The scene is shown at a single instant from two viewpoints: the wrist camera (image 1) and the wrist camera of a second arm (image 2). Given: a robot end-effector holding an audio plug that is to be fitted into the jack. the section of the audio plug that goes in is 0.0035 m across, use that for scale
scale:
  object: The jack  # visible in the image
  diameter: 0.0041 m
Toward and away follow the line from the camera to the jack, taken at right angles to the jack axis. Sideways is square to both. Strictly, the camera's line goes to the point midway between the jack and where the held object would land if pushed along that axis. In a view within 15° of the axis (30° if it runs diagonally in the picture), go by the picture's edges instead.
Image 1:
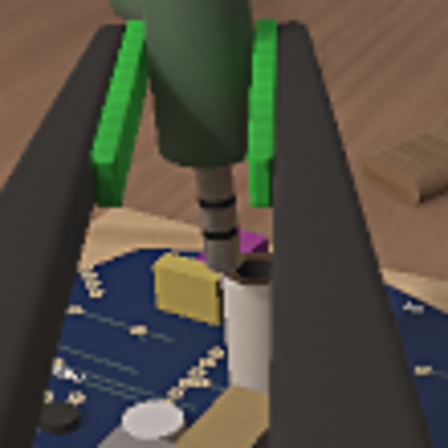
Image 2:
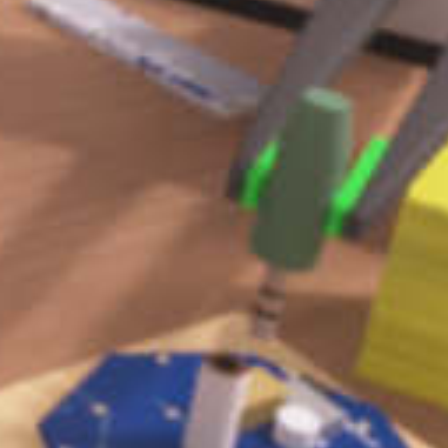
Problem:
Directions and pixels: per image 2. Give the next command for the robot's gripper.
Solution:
Tilt the audio plug's tail end 2 deg to the left, pivoting on its bottom. Shift the audio plug 3 mm to the left and 4 mm nearer to the camera. Then guide it straight in.

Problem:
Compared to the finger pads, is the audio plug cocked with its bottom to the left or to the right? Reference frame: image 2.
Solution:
left

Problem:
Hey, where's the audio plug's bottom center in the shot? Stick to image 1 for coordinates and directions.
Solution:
[224, 267]

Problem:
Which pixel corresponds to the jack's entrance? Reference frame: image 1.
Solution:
[255, 268]

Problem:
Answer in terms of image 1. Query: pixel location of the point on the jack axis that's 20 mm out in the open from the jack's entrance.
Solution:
[245, 96]

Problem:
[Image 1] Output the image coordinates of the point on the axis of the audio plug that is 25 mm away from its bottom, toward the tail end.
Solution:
[199, 38]

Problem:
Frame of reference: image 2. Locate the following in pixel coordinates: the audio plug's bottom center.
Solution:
[259, 335]

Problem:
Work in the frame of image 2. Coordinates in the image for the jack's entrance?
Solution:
[226, 364]

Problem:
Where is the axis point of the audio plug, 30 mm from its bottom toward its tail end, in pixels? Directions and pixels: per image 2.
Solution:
[311, 152]

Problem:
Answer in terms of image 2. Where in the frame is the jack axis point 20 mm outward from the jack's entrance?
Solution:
[254, 243]

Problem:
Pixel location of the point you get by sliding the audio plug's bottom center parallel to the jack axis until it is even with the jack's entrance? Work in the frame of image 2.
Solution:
[254, 355]

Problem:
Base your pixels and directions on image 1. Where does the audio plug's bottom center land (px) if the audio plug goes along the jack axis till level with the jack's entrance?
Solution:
[226, 295]
